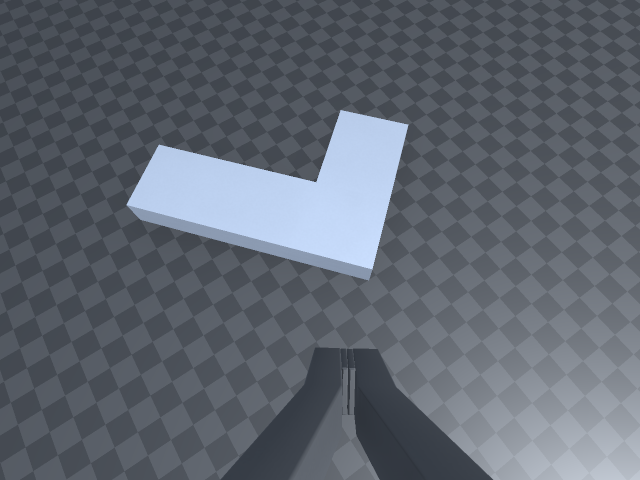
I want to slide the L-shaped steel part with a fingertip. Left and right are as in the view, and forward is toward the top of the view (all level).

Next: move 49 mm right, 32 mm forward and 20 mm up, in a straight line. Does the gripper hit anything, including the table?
No.

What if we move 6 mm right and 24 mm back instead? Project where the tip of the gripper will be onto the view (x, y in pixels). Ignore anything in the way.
(368, 450)

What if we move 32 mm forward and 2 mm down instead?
(343, 280)

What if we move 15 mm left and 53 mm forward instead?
(304, 225)
